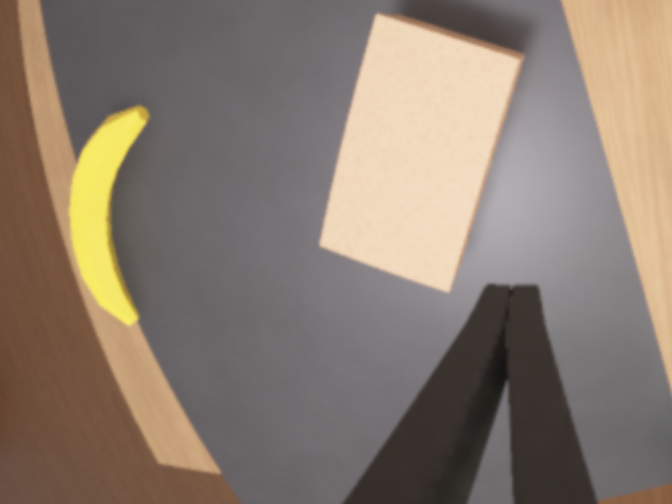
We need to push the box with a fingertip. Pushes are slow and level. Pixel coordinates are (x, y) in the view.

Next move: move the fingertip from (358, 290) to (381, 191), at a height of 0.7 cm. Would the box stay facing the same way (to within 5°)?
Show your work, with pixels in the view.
In the view, it goes mostly up.
The center of mass is at (420, 150). Projected to the push's height, it's at (426, 145).
The push's line passes left of the center of mass.
Pushing up, left of the center of mass, turns it clockwise.
Answer: No.
